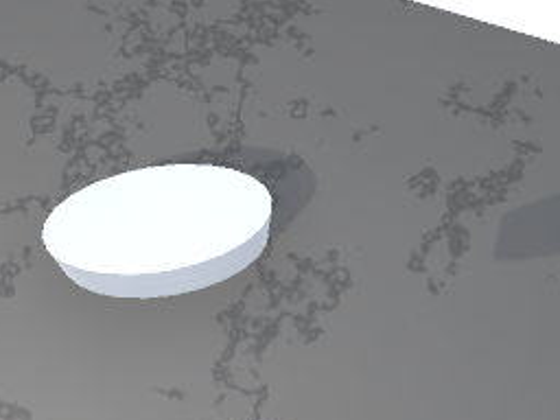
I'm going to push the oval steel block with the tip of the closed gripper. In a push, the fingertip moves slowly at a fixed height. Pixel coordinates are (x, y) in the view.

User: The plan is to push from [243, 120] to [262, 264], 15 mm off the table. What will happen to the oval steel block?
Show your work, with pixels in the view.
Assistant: In the view, it goes mostly down.
The center of mass is at [162, 233].
The push's line passes right of the center of mass.
Pushing down, right of the center of mass, turns it clockwise.
Answer: It slides, and turns clockwise by about 45° (seen from above).
